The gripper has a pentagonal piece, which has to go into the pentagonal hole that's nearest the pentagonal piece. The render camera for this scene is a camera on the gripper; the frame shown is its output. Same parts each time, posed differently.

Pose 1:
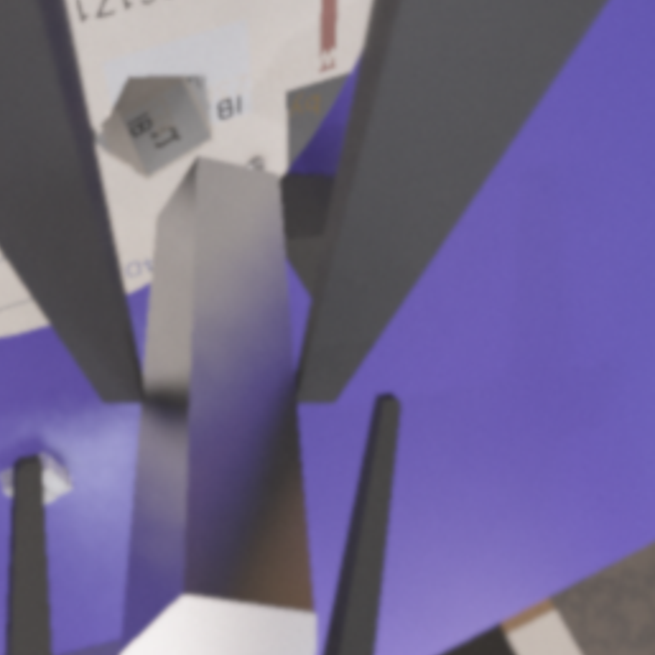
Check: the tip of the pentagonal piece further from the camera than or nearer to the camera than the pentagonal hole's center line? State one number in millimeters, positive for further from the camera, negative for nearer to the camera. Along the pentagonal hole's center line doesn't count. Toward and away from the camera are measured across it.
2.9

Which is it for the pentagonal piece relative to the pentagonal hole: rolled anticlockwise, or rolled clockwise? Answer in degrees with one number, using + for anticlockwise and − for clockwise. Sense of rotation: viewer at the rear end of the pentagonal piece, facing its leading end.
-2

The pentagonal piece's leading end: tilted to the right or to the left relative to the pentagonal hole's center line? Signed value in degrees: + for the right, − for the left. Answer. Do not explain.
14

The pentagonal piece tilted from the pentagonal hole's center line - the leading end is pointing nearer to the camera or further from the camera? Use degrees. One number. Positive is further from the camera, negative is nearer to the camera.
18
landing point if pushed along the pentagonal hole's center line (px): (181, 126)

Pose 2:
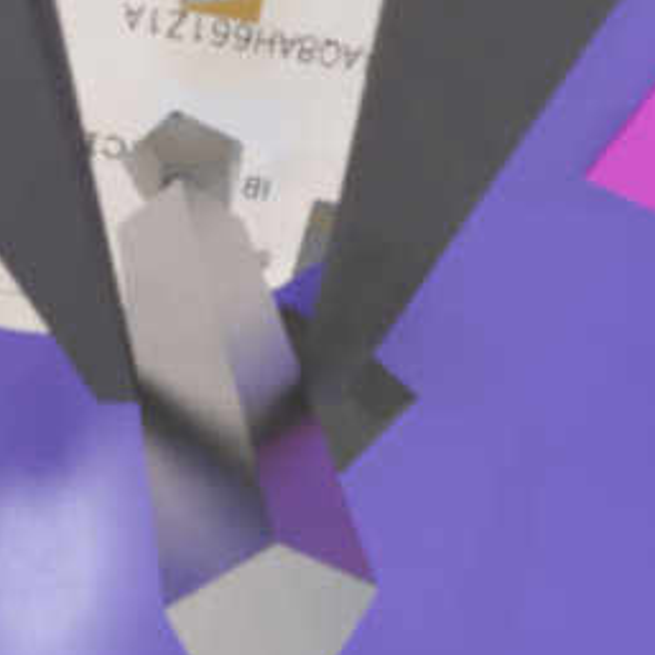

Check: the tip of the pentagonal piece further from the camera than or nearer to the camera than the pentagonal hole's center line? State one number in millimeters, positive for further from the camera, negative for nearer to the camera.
3.8

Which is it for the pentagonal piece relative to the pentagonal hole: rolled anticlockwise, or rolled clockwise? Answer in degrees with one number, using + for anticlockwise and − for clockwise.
-9

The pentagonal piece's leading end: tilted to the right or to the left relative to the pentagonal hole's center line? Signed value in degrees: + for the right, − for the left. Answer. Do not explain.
-8

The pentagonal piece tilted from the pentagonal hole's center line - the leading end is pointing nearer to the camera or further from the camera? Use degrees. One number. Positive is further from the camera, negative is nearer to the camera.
7
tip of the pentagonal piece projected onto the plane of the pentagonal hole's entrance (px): (183, 189)

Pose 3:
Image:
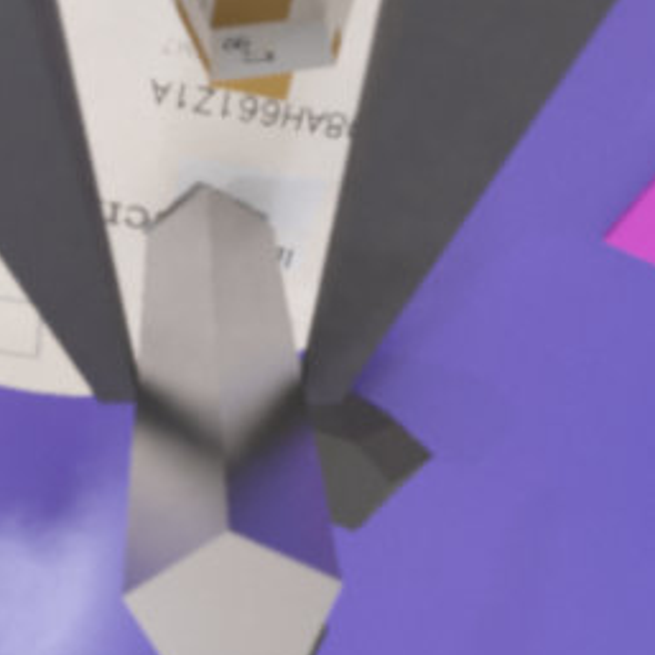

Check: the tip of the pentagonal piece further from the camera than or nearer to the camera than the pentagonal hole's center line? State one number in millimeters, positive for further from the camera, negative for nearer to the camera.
-2.4

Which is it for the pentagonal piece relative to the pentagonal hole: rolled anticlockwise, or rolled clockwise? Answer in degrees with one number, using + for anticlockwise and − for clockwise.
-4

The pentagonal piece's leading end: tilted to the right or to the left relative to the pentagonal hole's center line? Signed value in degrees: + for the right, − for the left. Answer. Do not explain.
-2

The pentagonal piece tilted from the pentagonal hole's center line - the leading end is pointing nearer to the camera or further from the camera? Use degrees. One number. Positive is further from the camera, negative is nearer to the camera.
9
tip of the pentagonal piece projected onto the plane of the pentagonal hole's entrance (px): (210, 229)

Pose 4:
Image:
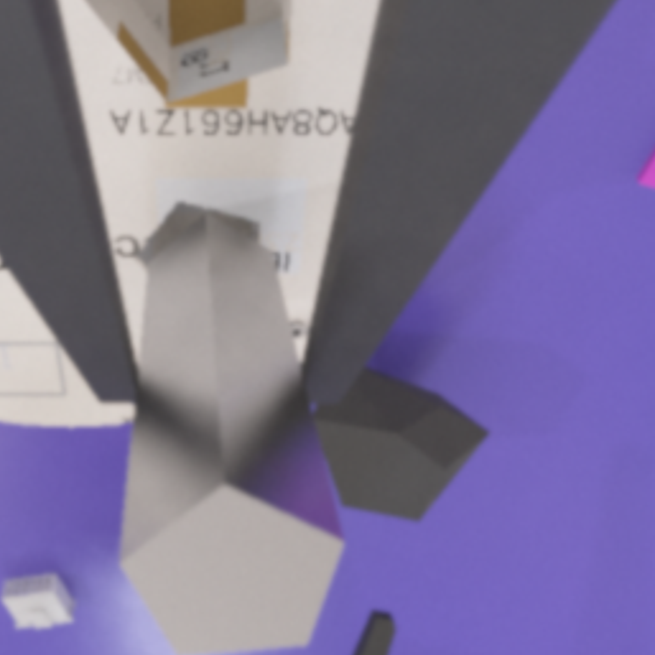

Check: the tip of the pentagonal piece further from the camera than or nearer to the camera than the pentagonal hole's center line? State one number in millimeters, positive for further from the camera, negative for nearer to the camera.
1.1

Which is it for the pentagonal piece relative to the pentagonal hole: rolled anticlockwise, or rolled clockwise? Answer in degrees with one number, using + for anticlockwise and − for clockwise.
-13

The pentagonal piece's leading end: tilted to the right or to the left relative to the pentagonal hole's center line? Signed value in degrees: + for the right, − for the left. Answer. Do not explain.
-2

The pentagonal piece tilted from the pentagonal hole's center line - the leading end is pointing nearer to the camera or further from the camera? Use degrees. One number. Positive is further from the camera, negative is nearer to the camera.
16
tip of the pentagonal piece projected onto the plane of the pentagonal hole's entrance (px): (212, 262)

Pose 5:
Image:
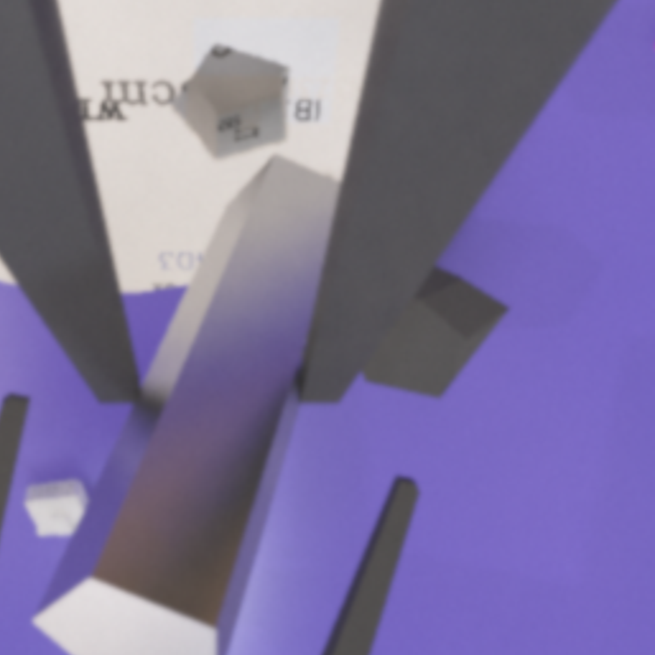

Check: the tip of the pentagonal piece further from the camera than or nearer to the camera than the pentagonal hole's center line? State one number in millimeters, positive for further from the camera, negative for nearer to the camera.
6.2

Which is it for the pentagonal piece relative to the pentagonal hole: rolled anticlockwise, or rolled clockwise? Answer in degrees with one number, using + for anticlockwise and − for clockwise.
0

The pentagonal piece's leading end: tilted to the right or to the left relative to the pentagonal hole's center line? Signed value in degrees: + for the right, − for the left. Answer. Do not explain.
15
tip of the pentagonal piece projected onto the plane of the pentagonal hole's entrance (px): (284, 130)

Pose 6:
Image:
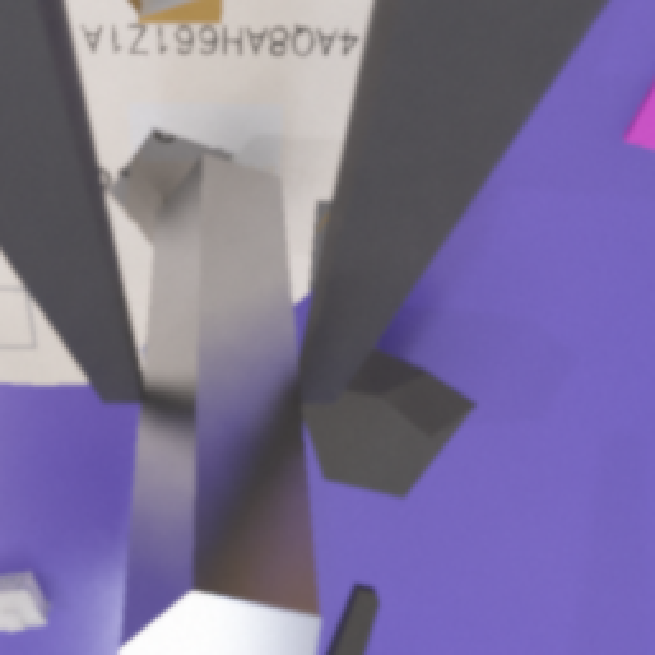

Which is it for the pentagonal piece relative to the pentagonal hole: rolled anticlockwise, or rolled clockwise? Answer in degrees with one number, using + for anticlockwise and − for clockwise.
1

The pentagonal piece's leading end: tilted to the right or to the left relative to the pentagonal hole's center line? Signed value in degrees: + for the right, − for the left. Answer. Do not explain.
-1

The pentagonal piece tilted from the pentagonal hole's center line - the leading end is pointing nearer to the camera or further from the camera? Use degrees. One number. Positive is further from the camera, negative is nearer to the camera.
-4
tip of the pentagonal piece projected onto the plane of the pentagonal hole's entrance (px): (224, 194)

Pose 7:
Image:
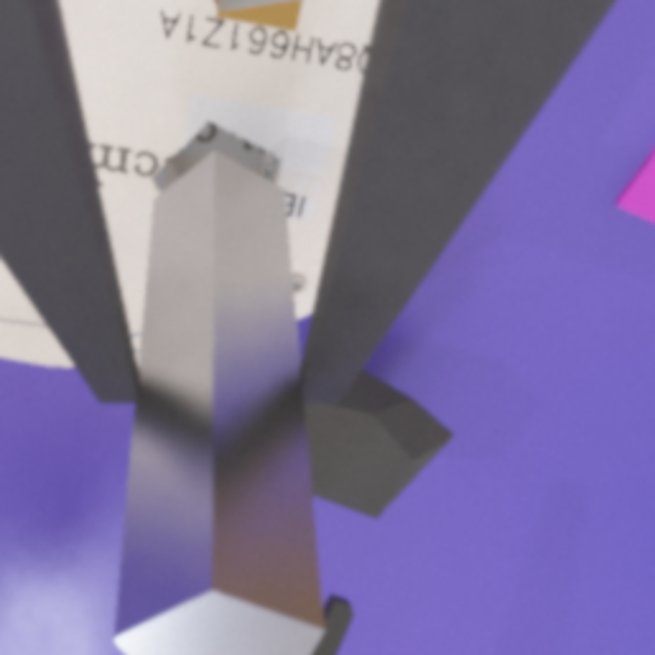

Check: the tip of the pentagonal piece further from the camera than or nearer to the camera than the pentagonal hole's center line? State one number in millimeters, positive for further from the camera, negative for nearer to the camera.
-0.2

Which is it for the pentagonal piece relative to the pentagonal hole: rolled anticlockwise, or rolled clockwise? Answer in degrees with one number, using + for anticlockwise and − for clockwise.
-3

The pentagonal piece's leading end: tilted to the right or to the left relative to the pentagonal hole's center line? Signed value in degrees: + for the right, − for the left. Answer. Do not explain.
2

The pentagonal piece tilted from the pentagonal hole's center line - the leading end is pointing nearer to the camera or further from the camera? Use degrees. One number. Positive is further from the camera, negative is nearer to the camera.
-7
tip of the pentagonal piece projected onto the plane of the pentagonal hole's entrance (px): (219, 187)

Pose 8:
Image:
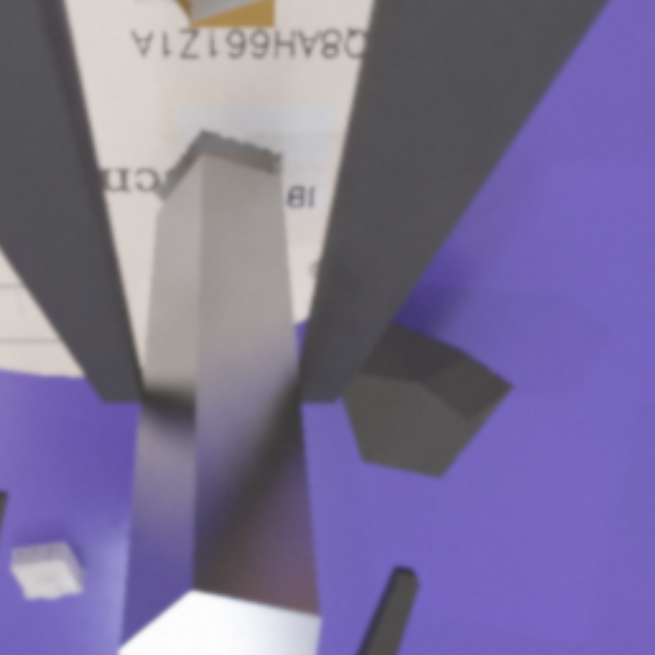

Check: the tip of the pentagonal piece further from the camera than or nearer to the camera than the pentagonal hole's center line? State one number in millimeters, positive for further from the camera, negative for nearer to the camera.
0.0

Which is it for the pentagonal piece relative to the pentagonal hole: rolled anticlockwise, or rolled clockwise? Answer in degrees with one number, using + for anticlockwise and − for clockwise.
0

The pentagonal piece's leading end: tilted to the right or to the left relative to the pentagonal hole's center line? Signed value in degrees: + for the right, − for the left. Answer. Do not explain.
0

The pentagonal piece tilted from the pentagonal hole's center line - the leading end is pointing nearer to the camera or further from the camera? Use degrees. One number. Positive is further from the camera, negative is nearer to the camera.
0
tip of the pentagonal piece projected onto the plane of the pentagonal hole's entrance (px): (224, 192)
